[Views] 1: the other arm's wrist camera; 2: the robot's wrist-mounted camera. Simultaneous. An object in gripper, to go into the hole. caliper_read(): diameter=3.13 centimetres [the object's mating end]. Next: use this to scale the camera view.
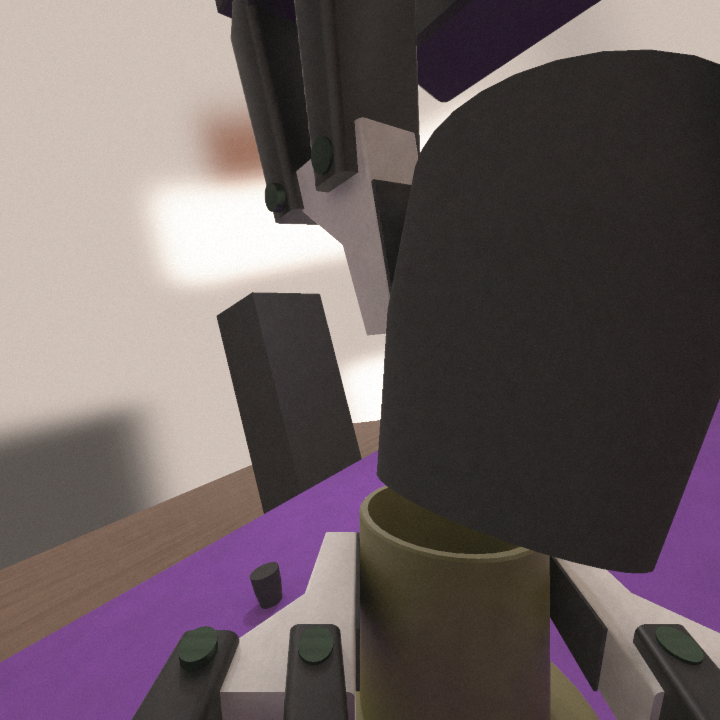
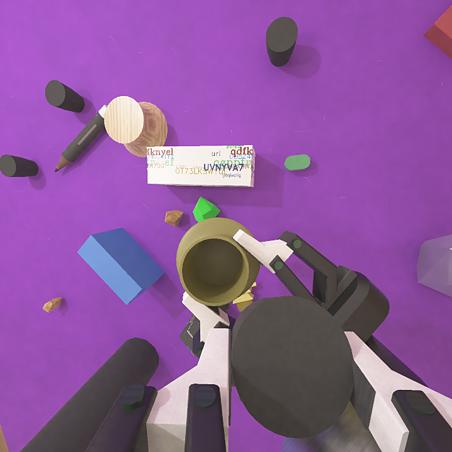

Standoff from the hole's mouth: 14.2 mm
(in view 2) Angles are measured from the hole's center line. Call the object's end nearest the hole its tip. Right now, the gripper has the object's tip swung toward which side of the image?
Left
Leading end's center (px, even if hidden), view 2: [263, 334]
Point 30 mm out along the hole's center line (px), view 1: [447, 358]
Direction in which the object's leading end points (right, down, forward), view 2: [-0.06, 0.28, 0.96]
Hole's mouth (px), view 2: [214, 270]
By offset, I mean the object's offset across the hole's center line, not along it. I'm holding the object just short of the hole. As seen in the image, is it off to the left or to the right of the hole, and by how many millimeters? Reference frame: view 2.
To the right, 19.3 mm
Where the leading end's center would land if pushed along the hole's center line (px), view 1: [495, 644]
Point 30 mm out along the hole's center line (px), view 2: [208, 286]
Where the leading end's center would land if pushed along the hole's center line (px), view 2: [259, 320]
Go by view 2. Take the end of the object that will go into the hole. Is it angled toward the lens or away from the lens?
Away from the lens
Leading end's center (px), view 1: [494, 505]
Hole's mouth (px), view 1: [448, 508]
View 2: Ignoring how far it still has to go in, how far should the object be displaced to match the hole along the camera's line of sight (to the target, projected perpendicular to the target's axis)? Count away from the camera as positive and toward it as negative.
-26.5 mm
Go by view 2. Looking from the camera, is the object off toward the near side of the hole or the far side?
Far side
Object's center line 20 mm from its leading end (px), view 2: [277, 346]
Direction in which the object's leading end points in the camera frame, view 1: [-0.25, 0.96, -0.13]
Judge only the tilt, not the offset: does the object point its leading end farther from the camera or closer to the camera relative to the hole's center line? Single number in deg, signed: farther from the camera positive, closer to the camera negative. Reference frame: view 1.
-11
